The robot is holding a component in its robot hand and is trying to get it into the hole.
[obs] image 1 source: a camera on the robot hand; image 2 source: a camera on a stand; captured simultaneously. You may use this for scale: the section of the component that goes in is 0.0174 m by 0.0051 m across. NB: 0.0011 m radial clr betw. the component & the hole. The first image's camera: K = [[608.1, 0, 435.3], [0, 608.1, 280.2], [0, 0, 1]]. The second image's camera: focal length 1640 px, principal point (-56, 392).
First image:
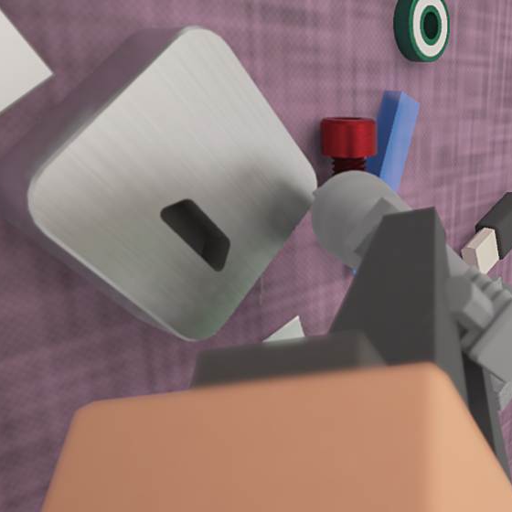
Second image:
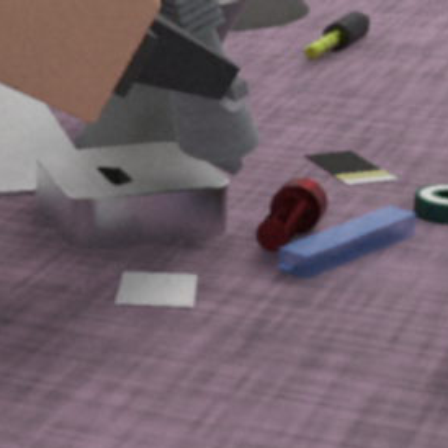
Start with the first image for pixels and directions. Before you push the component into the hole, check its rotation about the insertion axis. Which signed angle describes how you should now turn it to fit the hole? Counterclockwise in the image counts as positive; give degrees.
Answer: -13°
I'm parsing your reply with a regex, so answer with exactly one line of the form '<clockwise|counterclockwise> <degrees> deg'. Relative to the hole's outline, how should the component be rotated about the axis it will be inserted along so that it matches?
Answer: clockwise 13 deg
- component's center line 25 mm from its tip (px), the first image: (401, 253)
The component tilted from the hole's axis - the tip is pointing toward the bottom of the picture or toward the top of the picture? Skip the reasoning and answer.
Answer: up
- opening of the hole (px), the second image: (115, 175)
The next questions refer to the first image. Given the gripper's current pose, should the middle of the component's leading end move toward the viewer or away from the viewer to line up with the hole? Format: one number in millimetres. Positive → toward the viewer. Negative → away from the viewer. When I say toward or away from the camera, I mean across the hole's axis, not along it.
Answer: 30.7
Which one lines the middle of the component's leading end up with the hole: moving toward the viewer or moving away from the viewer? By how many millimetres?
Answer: toward, 30.7 mm
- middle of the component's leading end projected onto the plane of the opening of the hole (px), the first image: (318, 198)
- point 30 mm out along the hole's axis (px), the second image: (116, 78)
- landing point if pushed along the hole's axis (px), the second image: (223, 185)
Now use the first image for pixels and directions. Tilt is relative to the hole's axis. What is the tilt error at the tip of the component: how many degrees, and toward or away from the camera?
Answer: 4° away from the camera
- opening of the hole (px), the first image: (200, 233)
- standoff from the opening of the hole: 6.5 mm
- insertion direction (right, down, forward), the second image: [0.03, 0.91, 0.42]
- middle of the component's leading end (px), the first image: (337, 202)
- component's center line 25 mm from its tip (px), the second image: (204, 91)
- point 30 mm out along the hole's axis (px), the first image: (300, 261)
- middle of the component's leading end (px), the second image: (224, 164)
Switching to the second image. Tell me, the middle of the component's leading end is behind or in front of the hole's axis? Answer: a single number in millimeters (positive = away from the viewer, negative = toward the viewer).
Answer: -8.6
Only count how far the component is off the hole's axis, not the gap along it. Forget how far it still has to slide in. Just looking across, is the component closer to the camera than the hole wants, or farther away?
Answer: closer
